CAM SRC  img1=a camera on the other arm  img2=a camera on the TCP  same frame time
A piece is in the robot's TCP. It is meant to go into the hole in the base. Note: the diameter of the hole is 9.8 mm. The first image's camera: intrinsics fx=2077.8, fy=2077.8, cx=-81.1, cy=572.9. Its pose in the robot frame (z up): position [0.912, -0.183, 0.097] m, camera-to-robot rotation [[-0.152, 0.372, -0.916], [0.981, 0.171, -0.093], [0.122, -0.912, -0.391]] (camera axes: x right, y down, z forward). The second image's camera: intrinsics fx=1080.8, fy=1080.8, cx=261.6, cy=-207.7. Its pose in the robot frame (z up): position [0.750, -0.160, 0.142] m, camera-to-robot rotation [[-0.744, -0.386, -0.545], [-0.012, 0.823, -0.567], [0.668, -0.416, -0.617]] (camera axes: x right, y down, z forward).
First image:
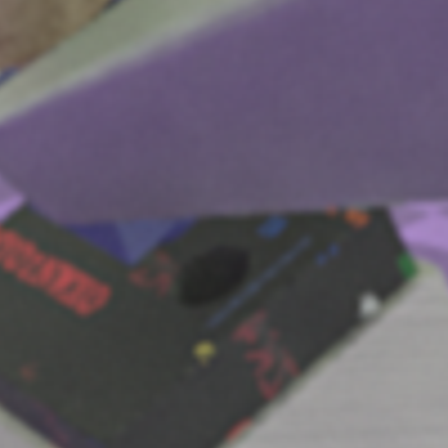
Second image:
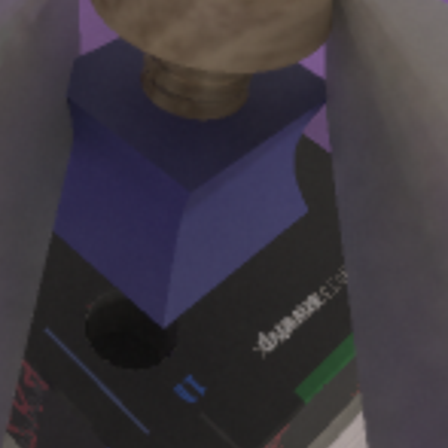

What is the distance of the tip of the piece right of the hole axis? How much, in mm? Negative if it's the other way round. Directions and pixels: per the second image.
1
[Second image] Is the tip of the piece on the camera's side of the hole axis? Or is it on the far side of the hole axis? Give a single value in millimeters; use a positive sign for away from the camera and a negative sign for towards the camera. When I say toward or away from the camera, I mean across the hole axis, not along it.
2
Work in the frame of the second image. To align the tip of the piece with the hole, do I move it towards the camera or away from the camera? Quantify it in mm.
2 mm towards
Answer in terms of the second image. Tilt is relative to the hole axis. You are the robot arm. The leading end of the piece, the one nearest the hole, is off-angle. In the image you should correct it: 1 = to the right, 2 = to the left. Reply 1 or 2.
2
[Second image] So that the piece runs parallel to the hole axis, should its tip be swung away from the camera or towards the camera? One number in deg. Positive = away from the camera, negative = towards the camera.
0
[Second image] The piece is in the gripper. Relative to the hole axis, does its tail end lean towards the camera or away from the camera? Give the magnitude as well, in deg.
0°
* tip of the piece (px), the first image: (167, 218)
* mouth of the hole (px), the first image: (211, 275)
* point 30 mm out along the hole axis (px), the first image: (94, 70)
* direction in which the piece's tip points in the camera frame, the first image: [0.51, 0.60, 0.62]
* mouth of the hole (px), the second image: (131, 327)
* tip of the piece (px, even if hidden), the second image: (161, 255)
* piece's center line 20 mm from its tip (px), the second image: (191, 101)
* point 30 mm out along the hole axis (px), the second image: (190, 99)
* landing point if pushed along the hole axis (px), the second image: (146, 313)
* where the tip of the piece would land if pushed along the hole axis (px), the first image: (197, 271)
